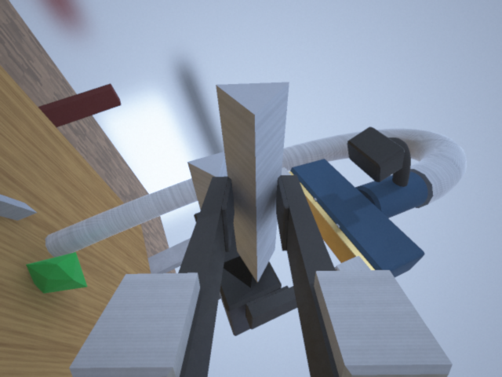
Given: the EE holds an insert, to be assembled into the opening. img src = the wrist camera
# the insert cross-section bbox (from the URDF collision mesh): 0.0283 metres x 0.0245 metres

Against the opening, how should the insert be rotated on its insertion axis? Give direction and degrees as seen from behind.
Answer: Anticlockwise 22°
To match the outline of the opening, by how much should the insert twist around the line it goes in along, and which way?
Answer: Anticlockwise, 22°.
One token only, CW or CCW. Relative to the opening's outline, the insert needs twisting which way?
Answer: CCW
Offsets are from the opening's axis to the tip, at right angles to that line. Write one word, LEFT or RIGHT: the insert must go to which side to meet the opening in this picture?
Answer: LEFT
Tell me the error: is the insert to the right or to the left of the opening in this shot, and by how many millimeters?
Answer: To the right, 11 millimeters
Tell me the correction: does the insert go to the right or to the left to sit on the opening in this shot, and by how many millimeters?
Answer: To the left, 11 millimeters
